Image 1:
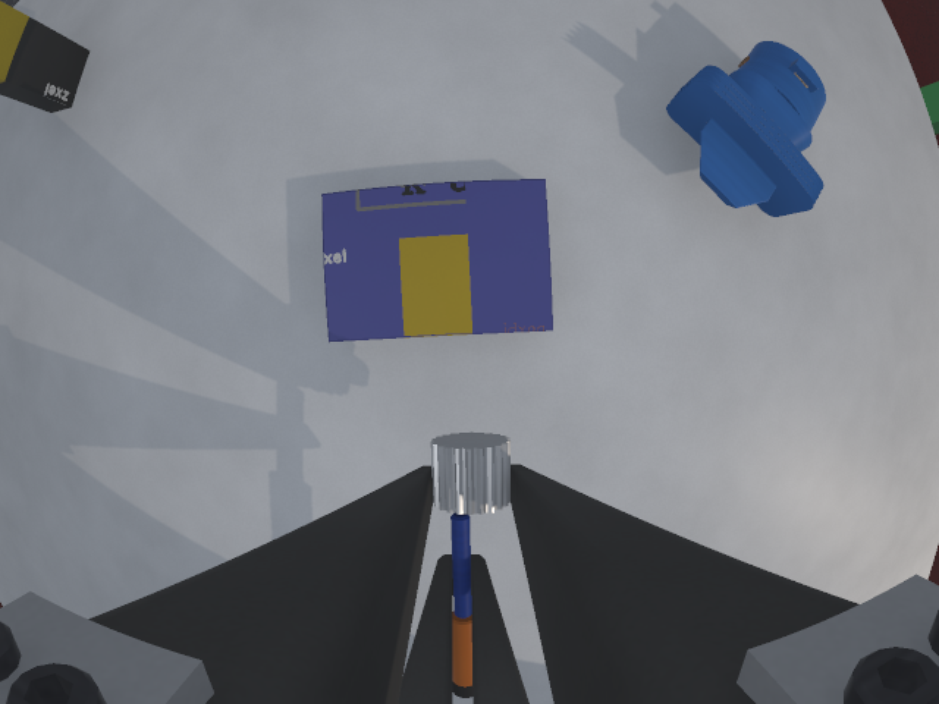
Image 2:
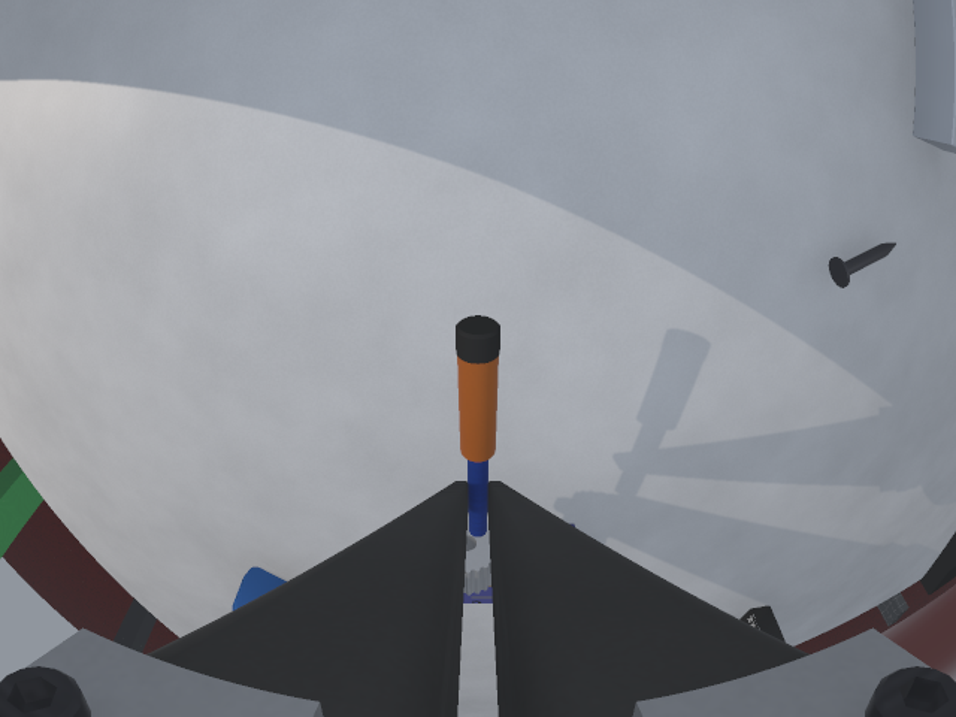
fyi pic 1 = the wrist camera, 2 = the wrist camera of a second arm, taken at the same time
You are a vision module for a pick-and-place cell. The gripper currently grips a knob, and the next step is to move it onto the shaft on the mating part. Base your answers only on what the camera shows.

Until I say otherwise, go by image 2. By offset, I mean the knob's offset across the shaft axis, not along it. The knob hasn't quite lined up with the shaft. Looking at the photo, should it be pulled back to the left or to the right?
It should be pulled back to the right.
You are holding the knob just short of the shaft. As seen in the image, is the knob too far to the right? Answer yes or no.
No
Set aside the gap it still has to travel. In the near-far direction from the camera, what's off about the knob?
It's too near the camera.
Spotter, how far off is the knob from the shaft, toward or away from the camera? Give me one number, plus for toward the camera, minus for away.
+1 mm
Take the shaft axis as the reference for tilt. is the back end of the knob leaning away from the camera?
yes
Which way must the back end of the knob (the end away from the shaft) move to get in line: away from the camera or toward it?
Toward it
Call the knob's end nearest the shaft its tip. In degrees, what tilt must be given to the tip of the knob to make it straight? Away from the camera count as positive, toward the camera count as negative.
+2°
